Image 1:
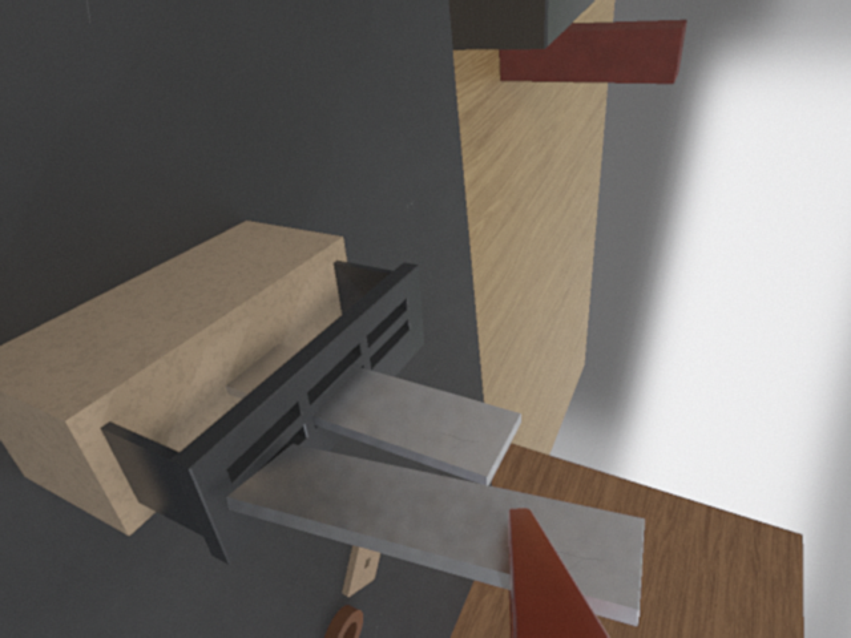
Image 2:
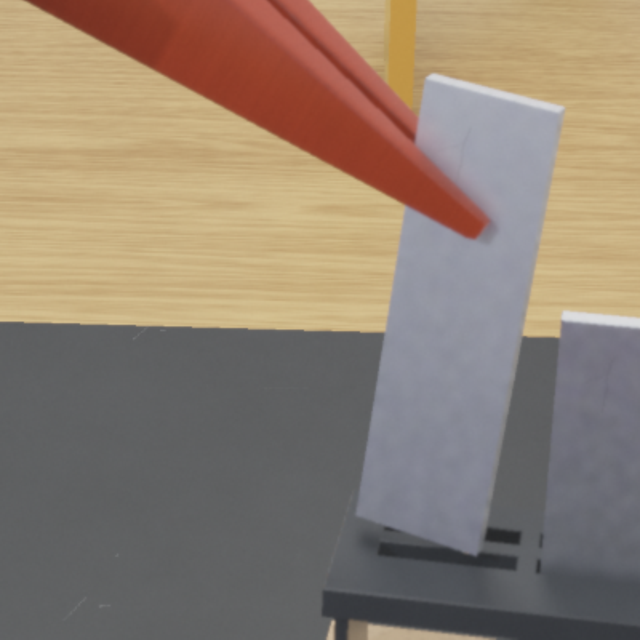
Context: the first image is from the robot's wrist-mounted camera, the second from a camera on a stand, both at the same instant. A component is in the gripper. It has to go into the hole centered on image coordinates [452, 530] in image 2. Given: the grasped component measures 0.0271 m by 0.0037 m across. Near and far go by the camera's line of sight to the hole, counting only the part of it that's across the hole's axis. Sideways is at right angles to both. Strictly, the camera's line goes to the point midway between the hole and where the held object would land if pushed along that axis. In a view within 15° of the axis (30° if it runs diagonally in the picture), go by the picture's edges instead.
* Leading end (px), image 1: [262, 474]
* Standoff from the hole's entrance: 2.4 mm
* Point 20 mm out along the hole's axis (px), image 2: [457, 448]
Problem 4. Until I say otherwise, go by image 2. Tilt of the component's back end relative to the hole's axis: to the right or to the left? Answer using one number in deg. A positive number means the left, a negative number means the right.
-6
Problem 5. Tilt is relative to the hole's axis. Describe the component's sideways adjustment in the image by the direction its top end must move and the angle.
Left, 6°
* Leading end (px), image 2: [418, 532]
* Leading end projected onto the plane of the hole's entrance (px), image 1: [256, 471]
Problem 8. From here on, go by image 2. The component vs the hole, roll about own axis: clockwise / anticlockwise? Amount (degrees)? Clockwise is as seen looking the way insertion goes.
14° clockwise
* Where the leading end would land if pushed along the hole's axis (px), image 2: [418, 542]
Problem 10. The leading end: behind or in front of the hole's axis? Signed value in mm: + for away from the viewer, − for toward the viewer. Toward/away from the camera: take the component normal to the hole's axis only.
-5.3
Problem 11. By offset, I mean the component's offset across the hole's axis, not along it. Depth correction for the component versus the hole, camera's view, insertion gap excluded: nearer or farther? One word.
farther
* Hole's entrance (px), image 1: [267, 440]
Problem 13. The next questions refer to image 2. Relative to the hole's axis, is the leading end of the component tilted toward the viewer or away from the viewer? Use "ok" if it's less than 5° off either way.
ok
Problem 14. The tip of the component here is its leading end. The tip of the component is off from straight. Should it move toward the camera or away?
away
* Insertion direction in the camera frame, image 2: [-0.04, 0.90, 0.43]
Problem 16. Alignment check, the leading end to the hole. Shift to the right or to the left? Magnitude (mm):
7.1 mm right
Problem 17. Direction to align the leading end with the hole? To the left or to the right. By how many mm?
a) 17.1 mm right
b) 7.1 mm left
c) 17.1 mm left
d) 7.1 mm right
d
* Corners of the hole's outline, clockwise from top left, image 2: [387, 515], [521, 530], [519, 544], [383, 529]
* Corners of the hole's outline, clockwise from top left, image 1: [227, 469], [298, 401], [301, 414], [232, 483]
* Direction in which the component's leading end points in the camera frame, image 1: [-0.92, -0.09, 0.38]
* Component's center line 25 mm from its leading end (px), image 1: [341, 493]
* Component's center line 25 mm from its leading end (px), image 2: [437, 425]
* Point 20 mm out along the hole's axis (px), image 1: [325, 462]
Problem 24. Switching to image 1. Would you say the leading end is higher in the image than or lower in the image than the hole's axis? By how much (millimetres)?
8.7 mm lower
